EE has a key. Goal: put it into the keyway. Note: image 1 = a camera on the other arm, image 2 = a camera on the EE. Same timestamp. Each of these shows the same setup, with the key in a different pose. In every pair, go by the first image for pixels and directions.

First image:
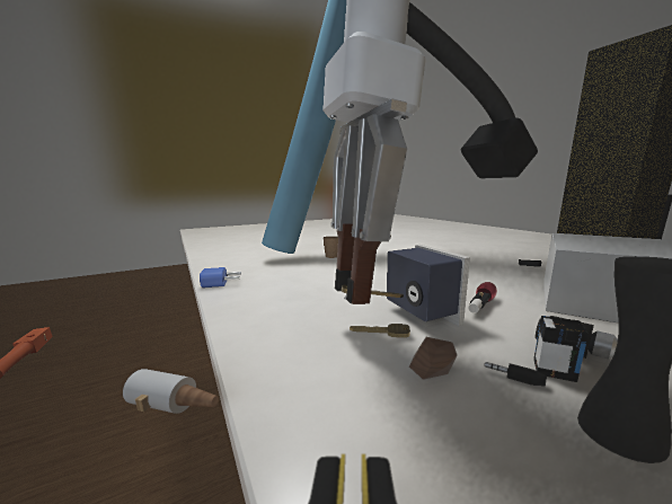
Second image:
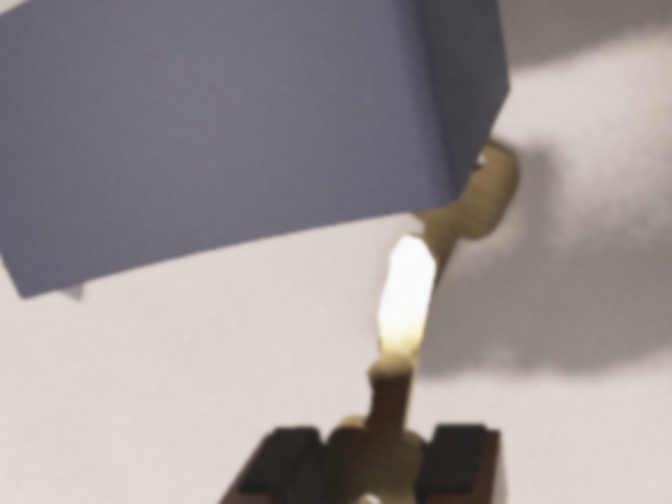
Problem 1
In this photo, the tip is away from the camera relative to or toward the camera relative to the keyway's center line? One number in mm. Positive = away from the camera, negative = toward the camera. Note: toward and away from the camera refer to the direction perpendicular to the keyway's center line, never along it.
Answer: -3.1
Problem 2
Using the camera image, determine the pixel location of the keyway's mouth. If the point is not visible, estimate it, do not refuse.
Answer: [413, 293]

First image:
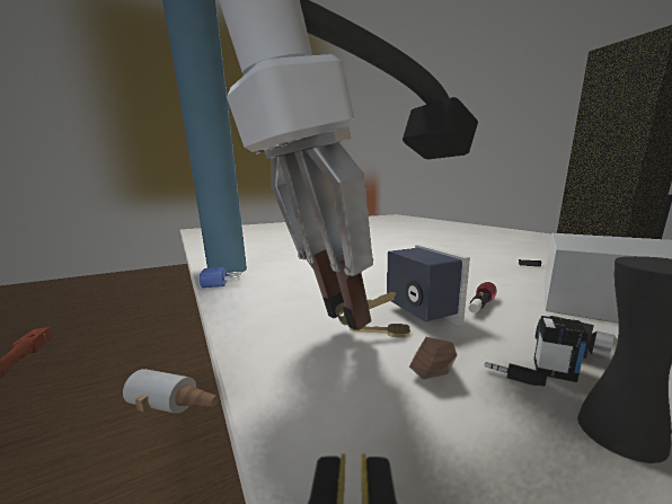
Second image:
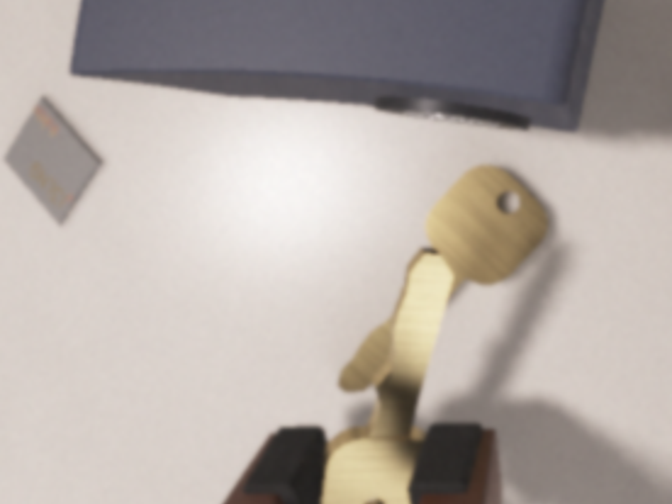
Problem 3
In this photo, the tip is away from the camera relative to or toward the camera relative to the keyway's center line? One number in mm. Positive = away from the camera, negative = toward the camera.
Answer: -2.1
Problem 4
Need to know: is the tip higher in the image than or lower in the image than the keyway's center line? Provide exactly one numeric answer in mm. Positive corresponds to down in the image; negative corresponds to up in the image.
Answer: -2.8
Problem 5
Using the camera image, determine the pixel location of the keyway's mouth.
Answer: [413, 293]

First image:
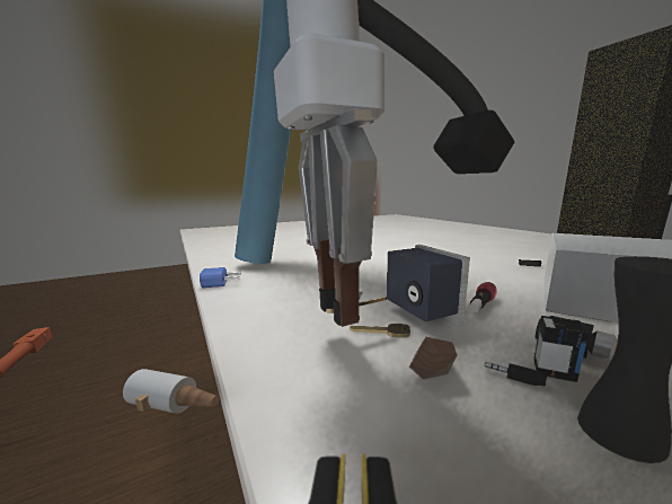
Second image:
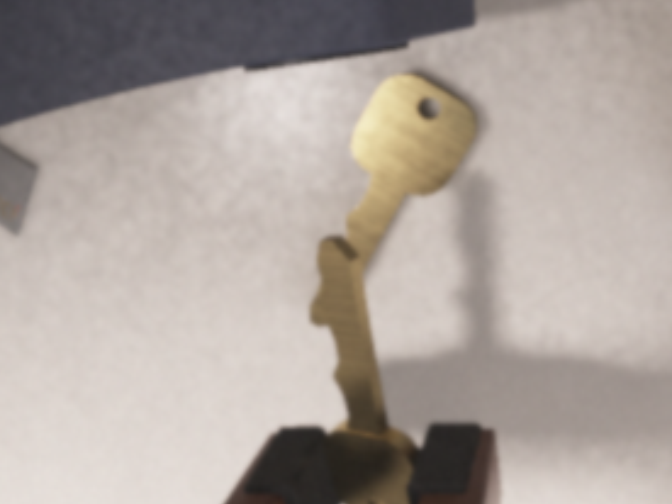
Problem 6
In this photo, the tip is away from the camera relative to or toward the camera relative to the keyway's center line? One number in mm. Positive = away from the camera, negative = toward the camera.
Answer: 2.1
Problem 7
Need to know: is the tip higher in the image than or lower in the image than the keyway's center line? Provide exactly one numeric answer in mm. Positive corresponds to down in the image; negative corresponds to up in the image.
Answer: -0.9
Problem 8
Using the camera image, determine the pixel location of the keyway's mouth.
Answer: [413, 293]

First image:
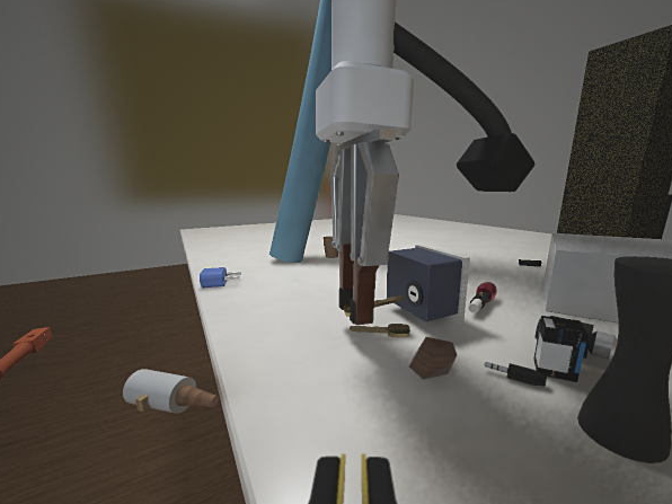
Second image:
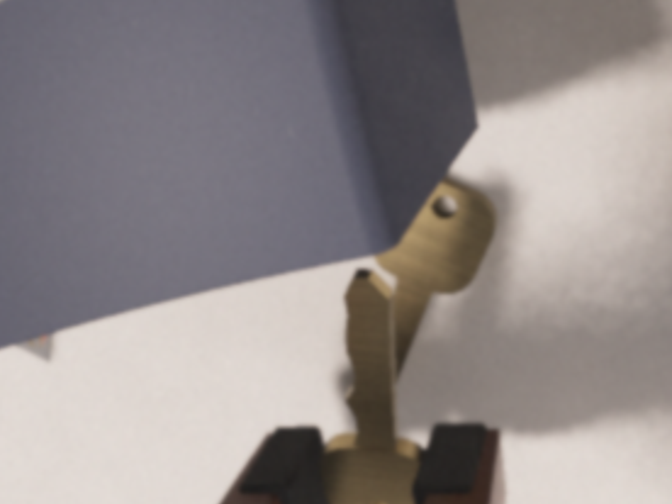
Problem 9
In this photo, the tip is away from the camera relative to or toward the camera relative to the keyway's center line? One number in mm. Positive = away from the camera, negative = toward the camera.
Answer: -0.9
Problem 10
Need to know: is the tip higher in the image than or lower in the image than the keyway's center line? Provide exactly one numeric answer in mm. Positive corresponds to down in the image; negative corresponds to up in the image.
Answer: 1.1
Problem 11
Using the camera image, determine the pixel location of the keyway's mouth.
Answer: [413, 293]
